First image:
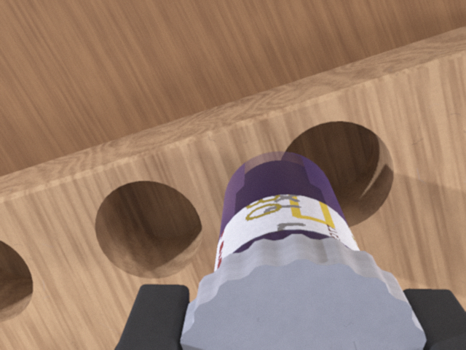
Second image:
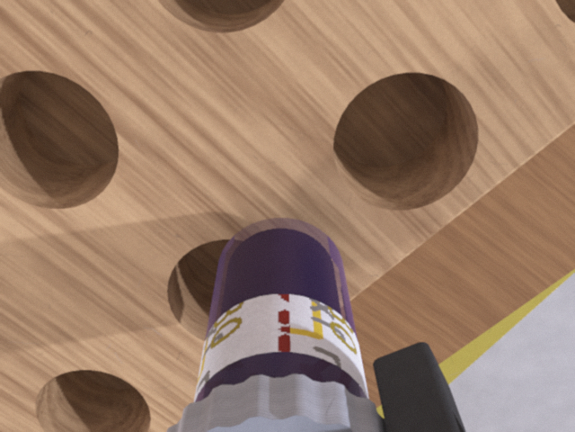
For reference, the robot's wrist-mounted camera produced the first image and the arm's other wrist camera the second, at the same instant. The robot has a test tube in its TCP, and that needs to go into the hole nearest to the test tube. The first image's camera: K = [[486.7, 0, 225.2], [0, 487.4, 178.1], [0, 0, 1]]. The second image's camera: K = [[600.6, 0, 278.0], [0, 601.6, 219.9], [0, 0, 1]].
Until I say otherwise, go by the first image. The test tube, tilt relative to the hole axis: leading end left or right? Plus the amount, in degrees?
0°
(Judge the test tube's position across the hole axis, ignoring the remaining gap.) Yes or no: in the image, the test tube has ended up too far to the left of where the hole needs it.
Yes
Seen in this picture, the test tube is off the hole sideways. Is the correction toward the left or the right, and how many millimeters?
Toward the right, 16.3 mm
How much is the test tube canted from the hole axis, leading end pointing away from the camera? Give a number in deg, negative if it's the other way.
0
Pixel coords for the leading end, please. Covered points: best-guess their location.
[278, 201]
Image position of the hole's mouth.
[335, 177]
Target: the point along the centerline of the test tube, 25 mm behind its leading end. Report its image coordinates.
[284, 246]
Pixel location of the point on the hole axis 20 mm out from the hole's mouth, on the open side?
[349, 206]
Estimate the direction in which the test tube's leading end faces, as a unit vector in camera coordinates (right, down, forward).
[0.05, -0.34, 0.94]
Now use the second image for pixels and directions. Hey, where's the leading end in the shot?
[280, 271]
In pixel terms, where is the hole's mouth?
[231, 295]
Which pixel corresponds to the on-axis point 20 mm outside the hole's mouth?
[224, 347]
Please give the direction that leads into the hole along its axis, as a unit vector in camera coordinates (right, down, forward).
[0.00, -0.44, 0.90]
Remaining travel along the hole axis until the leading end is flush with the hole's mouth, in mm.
7.0 mm
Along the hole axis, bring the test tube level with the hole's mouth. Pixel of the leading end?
[280, 256]
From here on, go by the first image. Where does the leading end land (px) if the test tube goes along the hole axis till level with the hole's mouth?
[276, 192]
